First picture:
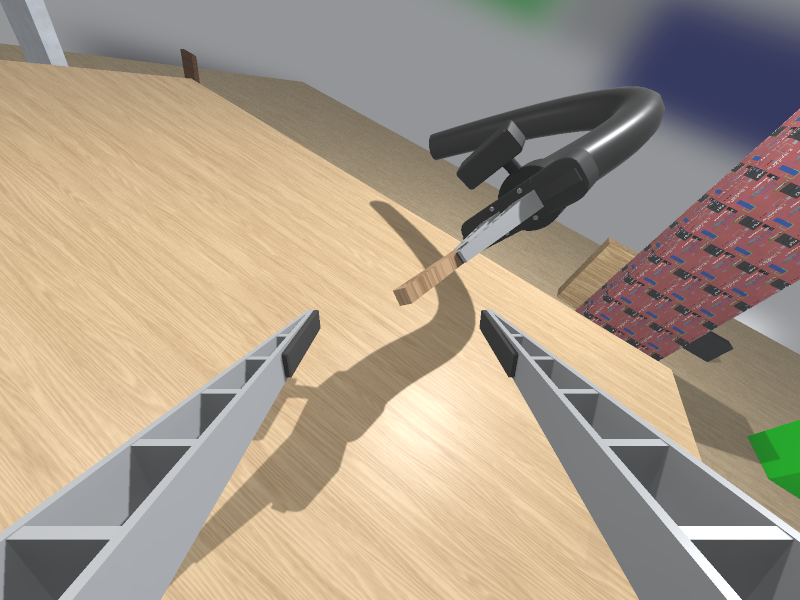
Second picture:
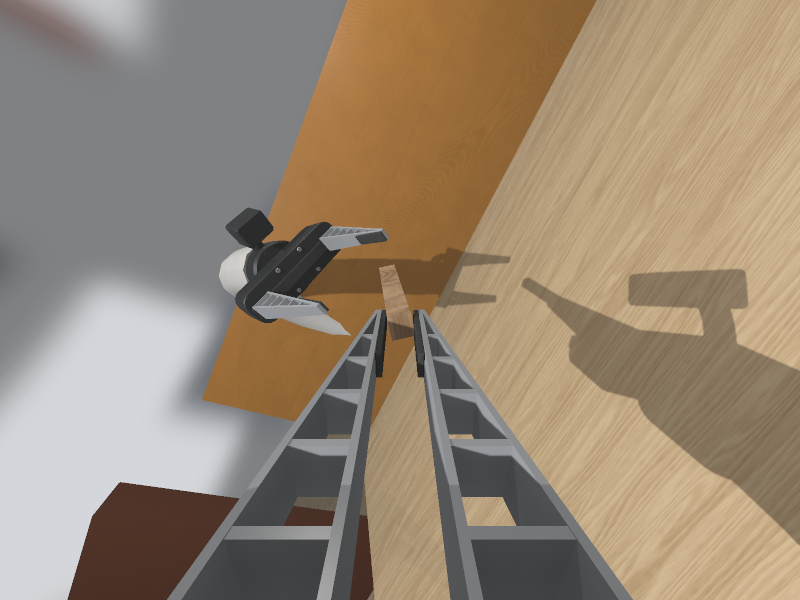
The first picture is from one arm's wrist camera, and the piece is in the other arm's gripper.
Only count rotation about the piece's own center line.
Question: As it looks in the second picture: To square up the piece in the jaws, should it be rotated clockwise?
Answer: yes
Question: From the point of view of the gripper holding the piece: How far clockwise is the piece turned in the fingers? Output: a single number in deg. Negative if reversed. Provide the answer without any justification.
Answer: -10
